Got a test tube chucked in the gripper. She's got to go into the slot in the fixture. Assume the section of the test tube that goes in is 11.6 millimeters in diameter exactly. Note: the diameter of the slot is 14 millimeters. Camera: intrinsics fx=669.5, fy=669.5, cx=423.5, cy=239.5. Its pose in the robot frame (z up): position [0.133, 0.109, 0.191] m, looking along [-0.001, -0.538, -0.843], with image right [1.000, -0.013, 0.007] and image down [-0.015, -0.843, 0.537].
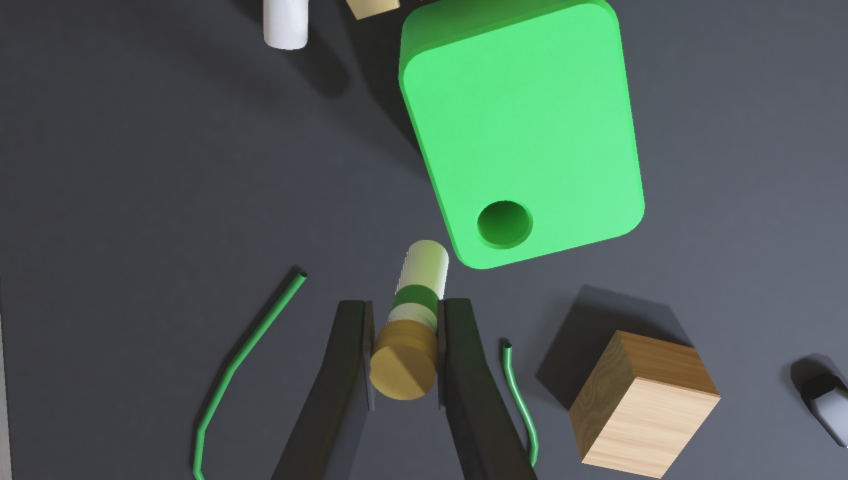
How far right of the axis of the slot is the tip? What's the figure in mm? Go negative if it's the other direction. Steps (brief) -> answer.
Tip at [427, 257], slot at [503, 224]
Gap along the axis ≈ 1.0 mm
Pushed straight in, it lands at [427, 255]
Its miss has a component of 78.6 px left
Scale that way ≈ 3.7 px/mm
Offset = 78.6 / 3.7 = 21.2 mm
Final answer: -21.2

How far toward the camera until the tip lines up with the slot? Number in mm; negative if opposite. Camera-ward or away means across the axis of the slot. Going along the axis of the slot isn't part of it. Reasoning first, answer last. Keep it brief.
Tip at [427, 257], slot at [503, 224]
Gap along the axis ≈ 1.0 mm
Pushed straight in, it lands at [427, 255]
Its miss has a component of 22.0 px away from the camera
Scale that way ≈ 3.1 px/mm
Offset = 22.0 / 3.1 = 7.1 mm
Final answer: 7.1

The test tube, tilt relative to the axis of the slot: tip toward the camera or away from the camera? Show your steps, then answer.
Tip at [427, 257]
50 mm back along its center line: [403, 367]
If it were straight, that would be at [430, 390]
The difference has a component of 22.6 px toward the camera
At about 3.53 px/mm, that's 22.6 / 3.53 = 6.4 mm
Its tail end leans asin(6.4 / 50) = 7° that way, so its tip points away from the camera
Final answer: away

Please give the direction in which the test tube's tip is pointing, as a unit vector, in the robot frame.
[0.11, -0.12, -0.99]

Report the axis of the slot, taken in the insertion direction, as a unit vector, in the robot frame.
[0.00, 0.00, -1.00]

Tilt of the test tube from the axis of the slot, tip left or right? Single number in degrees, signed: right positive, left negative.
6

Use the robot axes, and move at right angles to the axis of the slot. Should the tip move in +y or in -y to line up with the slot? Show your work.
Move right ≈ 21.3 mm, along [0.99, 0.11, 0.00]
Move away from the camera ≈ -7.1 mm, along [0.11, -0.99, 0.00]
y: 21.3 × 0.11 + -7.1 × -0.99 = 9.4 mm
Final answer: +y

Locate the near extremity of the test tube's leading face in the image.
[425, 240]

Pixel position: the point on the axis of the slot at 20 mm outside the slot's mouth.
[512, 267]

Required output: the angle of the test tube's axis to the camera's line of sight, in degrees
28 degrees

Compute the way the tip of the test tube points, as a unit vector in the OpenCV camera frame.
[0.11, -0.43, 0.89]

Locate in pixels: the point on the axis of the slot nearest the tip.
[503, 226]
